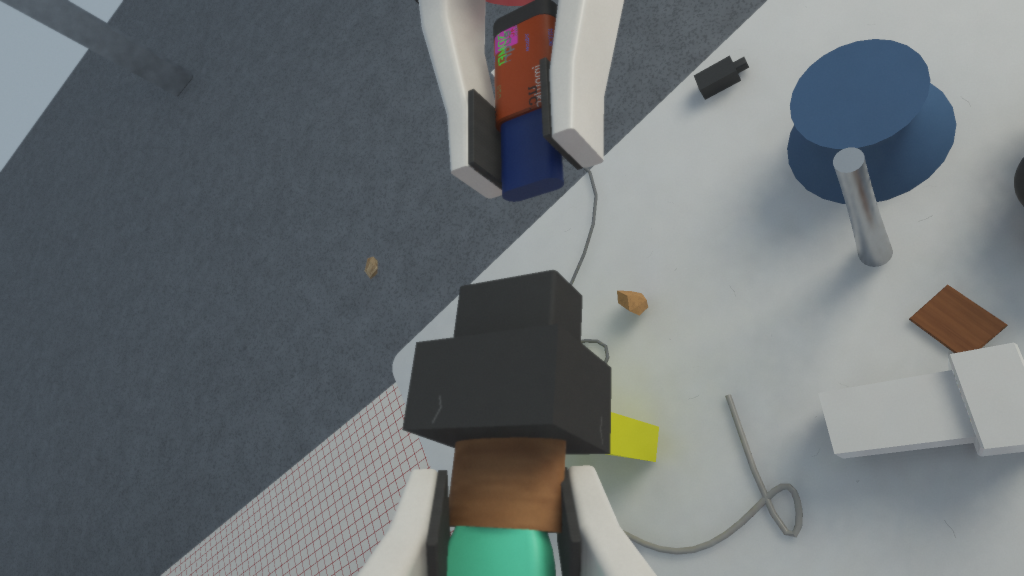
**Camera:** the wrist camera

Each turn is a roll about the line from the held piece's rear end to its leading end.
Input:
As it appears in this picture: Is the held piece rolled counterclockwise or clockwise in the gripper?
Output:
Counterclockwise
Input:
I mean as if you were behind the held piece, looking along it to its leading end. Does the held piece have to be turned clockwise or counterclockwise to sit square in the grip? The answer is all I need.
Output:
Clockwise
